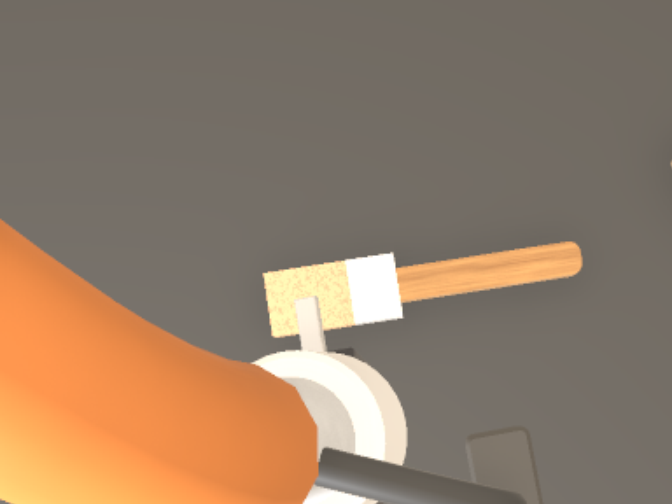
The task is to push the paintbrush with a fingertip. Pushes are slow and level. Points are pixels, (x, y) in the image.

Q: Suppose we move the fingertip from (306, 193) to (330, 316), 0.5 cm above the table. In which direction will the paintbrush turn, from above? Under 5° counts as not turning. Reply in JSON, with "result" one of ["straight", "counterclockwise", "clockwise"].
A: {"result": "counterclockwise"}
